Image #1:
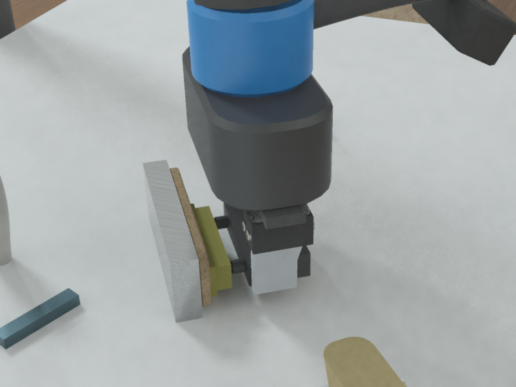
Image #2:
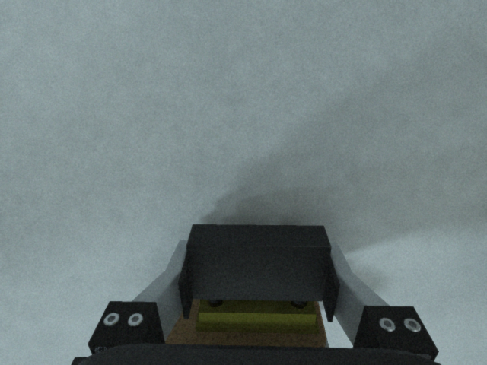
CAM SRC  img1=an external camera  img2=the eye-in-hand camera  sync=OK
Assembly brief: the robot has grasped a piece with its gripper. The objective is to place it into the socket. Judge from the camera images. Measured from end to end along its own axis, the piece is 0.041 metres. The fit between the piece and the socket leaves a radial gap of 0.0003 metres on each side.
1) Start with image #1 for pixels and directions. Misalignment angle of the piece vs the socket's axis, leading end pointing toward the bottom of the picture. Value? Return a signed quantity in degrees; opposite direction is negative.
0
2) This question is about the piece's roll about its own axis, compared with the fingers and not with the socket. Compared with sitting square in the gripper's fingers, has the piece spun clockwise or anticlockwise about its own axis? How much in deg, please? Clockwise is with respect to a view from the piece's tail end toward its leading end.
0 deg
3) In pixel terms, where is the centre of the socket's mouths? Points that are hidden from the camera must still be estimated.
[220, 245]
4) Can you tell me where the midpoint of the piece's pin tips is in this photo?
[222, 244]
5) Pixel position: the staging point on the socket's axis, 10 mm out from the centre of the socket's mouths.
[238, 242]
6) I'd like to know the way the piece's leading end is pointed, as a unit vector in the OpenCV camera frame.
[-0.97, 0.15, -0.19]
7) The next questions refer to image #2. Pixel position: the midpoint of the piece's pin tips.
[256, 298]
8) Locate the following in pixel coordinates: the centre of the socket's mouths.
[256, 300]
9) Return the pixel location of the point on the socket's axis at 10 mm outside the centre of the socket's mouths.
[257, 286]
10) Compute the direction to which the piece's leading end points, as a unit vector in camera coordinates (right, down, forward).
[0.01, 0.88, 0.48]
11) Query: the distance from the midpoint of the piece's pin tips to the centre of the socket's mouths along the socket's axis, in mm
1.3 mm
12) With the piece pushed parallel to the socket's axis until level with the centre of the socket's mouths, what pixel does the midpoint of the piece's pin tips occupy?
[256, 300]
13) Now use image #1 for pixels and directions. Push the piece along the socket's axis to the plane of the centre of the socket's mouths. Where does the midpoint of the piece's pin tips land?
[220, 245]
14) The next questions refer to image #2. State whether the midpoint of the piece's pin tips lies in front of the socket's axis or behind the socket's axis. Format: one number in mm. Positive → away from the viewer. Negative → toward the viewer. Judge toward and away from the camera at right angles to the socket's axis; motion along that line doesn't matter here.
0.0
